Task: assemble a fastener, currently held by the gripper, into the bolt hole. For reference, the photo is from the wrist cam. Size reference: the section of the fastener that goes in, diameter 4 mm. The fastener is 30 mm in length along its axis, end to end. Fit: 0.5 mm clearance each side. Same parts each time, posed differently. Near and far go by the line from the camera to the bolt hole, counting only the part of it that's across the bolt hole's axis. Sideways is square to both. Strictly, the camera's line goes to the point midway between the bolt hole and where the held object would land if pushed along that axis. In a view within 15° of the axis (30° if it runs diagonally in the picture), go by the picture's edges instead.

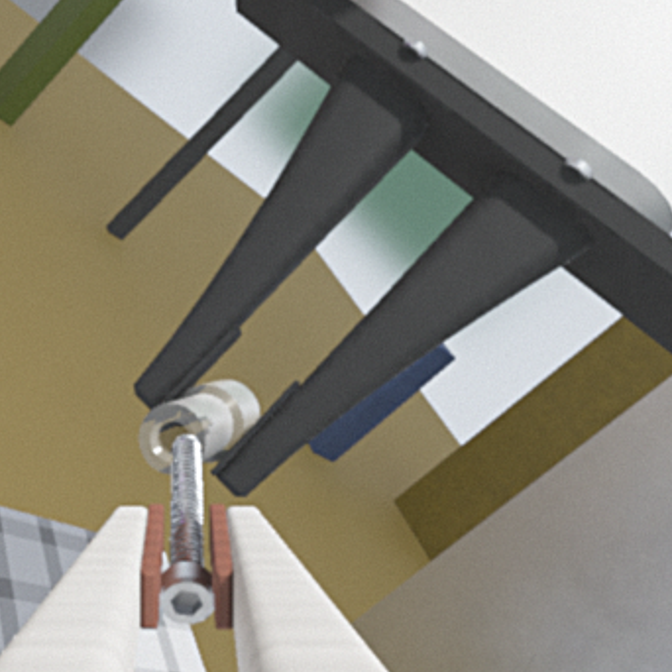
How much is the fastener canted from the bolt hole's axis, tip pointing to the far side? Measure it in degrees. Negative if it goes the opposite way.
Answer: 2
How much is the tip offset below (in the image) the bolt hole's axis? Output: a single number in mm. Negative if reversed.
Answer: 1.8
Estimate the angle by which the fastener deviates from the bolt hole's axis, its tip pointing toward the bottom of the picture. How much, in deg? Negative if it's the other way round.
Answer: -29
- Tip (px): [186, 446]
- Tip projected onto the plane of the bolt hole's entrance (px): [193, 442]

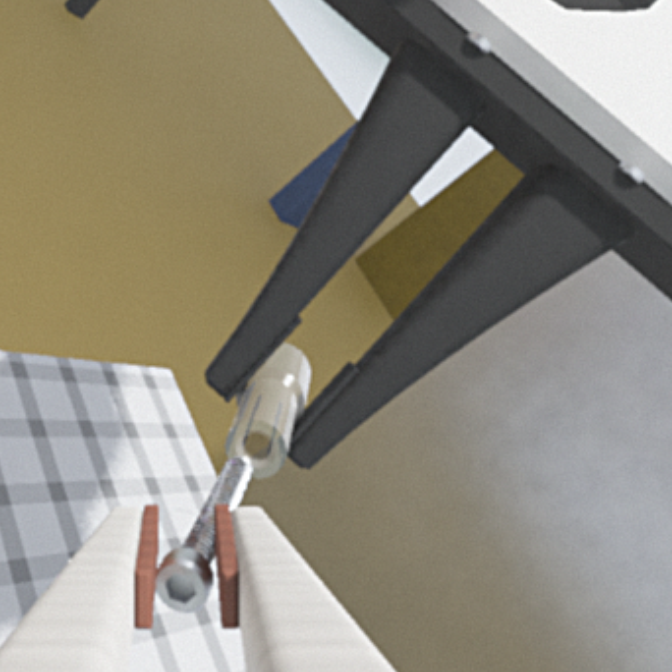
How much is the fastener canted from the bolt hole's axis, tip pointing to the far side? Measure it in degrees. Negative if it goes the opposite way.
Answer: 1
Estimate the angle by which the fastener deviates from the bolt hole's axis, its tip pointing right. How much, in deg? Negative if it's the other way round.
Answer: 4
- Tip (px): [239, 468]
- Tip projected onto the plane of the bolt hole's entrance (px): [256, 415]

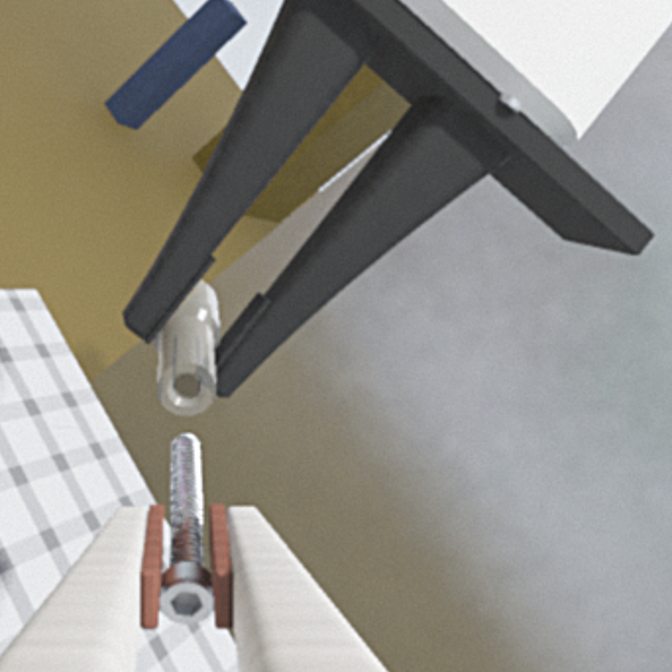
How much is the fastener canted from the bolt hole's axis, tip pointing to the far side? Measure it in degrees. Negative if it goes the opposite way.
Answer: -1
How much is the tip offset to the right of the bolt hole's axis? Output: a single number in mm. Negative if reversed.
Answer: -0.1
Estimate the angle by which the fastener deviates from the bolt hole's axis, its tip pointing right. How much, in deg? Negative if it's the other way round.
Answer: 0
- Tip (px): [185, 445]
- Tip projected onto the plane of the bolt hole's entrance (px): [185, 367]

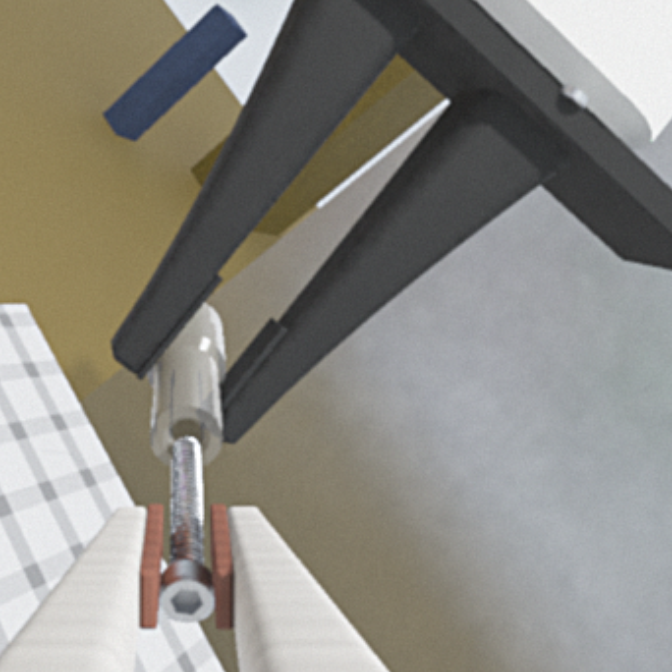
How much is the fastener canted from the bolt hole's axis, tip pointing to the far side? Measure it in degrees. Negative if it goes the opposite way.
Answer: 0
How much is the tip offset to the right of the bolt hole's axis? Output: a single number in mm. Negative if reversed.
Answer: 0.0
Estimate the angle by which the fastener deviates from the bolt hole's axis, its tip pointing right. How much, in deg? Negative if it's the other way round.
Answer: 0
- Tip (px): [186, 448]
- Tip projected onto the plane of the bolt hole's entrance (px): [186, 447]
